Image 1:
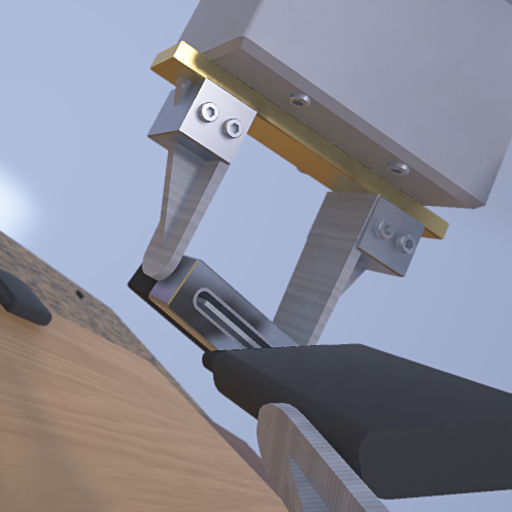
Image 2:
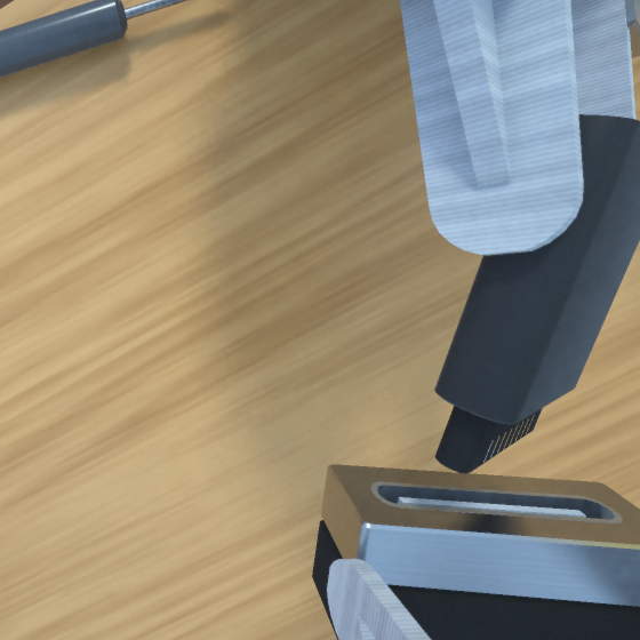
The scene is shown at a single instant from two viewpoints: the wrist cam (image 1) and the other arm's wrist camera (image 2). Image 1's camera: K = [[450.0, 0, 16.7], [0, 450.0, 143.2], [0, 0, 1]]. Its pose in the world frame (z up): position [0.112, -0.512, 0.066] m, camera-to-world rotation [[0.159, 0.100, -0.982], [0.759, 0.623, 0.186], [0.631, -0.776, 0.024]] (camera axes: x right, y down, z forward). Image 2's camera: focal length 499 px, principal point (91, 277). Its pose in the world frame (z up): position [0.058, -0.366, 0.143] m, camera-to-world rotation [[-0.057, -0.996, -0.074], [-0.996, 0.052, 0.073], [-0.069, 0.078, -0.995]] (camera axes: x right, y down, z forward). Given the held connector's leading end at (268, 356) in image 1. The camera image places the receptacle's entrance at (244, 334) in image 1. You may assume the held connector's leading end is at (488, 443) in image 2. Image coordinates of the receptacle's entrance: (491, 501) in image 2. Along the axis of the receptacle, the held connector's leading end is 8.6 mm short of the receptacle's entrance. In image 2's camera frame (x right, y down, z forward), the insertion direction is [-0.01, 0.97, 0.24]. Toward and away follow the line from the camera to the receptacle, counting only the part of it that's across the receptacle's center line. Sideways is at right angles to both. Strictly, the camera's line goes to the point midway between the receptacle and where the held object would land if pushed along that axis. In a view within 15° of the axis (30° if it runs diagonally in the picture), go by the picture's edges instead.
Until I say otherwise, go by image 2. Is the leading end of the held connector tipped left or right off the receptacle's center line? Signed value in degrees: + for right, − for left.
-6.6

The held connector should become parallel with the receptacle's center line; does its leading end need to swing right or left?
Right
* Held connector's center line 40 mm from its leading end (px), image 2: (597, 173)
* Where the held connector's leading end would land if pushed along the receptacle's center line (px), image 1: (242, 343)

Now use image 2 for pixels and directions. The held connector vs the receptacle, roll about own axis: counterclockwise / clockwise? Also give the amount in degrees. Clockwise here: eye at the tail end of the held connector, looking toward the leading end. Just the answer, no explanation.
Counterclockwise, 40.7°

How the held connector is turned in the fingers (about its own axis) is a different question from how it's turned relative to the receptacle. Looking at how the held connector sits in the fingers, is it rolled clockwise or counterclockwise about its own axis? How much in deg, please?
Counterclockwise, 0.5°

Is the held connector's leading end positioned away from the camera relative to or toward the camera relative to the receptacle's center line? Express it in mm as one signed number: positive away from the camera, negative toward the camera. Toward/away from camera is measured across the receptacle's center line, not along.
1.0
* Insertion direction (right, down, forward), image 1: [-0.20, 0.08, 0.98]
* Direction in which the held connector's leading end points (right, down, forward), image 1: [-0.07, 0.17, 0.98]
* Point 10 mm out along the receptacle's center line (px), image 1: (274, 349)
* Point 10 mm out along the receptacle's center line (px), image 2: (505, 442)
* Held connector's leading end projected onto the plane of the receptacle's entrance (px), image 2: (476, 493)

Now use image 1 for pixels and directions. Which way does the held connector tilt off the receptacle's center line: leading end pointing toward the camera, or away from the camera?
Away
